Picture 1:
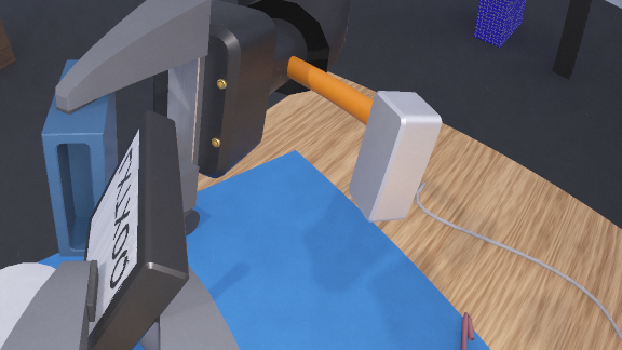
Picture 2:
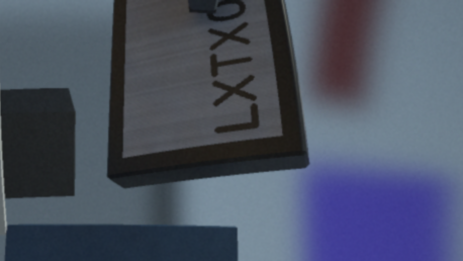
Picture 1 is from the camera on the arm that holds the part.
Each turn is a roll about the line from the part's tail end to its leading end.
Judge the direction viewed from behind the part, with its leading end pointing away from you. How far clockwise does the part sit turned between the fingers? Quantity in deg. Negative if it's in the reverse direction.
+25
